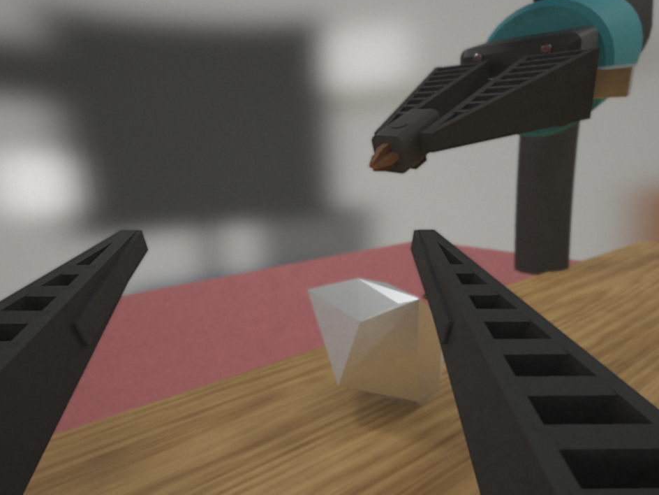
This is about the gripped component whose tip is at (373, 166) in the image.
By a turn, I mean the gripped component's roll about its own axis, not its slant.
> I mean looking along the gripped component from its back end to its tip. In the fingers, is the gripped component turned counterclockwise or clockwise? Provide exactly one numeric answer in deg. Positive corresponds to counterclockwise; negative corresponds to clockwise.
+1
